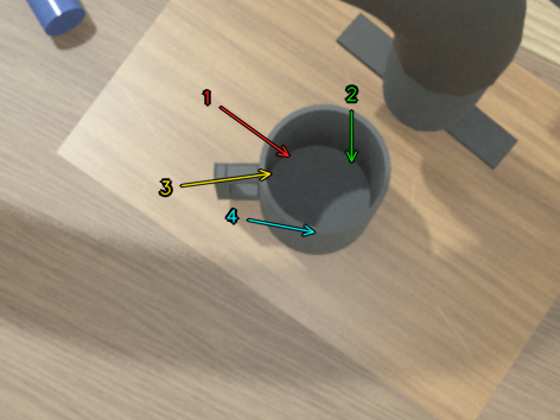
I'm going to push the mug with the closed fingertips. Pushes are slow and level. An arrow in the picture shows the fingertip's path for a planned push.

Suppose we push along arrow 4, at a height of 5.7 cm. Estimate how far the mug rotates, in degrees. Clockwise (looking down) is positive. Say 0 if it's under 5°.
-28
